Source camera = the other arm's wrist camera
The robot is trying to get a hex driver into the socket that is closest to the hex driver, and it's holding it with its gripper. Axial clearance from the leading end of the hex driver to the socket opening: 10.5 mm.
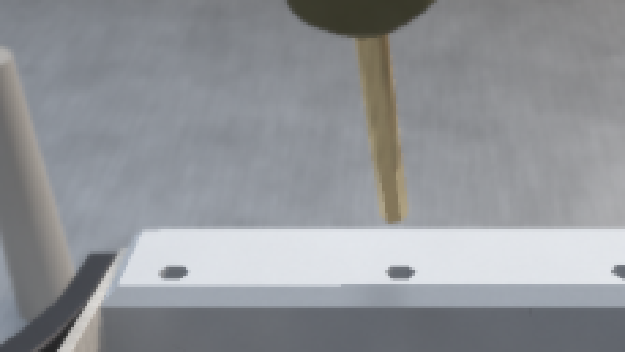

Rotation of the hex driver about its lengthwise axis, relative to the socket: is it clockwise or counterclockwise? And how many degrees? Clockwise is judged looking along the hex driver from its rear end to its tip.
Unclear from this view: somewhere between 22 deg clockwise and 22 deg counterclockwise. I'd look again from closer, or from another side.
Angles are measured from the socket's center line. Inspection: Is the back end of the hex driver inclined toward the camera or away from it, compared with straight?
The back end is inclined 22° toward the camera.
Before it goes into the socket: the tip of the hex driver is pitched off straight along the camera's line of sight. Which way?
Away from the lens
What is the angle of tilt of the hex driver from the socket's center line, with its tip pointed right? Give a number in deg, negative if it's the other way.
5
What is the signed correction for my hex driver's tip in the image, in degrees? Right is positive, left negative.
-5°
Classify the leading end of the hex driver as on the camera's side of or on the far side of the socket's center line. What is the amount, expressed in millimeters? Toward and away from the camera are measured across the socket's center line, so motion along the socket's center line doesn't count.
2.8 mm to the camera's side
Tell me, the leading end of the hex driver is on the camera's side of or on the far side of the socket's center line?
Camera's side
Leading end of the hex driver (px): (394, 214)
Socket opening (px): (400, 272)
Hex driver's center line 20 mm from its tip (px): (379, 102)
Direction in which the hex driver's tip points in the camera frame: [0.09, 0.60, 0.80]
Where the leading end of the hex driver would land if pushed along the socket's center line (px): (394, 282)
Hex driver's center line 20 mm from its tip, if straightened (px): (394, 68)
